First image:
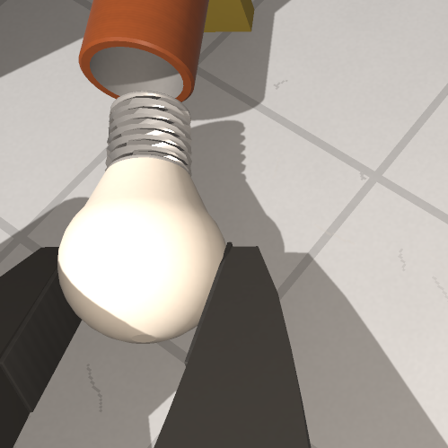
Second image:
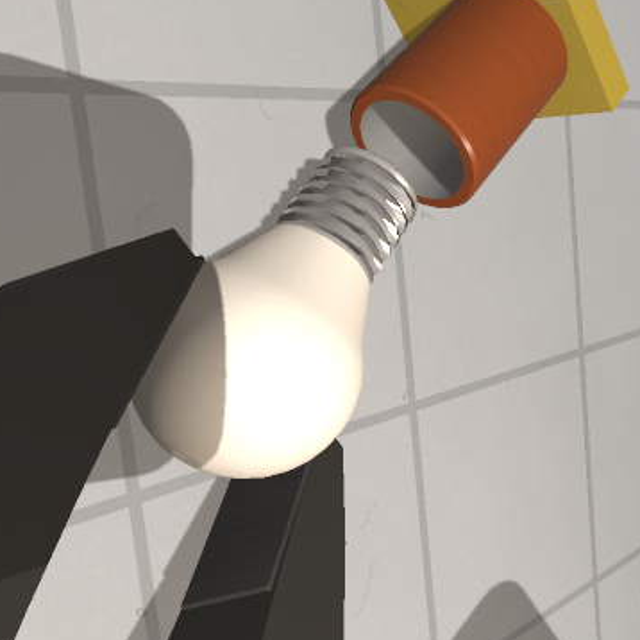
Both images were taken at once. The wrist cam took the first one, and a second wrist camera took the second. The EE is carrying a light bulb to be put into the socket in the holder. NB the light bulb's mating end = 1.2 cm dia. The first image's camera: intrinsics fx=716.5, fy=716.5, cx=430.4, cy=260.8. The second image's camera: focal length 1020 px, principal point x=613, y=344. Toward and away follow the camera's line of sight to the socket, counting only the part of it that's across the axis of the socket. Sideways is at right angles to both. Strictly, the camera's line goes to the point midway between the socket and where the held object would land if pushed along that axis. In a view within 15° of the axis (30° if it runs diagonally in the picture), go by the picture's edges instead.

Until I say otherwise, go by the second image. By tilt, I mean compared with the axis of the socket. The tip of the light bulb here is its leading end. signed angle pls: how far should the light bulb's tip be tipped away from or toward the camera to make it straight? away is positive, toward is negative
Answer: +4°

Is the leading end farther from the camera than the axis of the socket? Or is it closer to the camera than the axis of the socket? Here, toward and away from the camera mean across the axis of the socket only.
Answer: farther

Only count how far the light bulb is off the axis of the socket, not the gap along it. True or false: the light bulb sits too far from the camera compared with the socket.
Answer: True

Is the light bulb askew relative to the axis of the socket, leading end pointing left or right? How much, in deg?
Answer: left, 7 deg
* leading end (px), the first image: x=151, y=113
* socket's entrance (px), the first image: x=137, y=76
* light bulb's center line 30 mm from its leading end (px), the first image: x=145, y=293
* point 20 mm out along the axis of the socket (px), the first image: x=112, y=192
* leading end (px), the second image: x=372, y=182
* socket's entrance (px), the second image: x=412, y=151
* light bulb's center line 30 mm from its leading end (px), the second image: x=225, y=402
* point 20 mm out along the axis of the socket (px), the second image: x=306, y=269
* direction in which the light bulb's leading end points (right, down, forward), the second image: [0.36, -0.79, 0.50]
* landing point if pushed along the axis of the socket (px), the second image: x=390, y=162
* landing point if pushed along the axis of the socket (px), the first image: x=155, y=93

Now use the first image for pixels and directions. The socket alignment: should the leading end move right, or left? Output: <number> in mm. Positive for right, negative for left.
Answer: -2.9

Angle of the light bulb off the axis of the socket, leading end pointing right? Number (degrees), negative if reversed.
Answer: -7

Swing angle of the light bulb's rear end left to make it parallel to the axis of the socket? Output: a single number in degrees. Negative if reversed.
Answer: 7
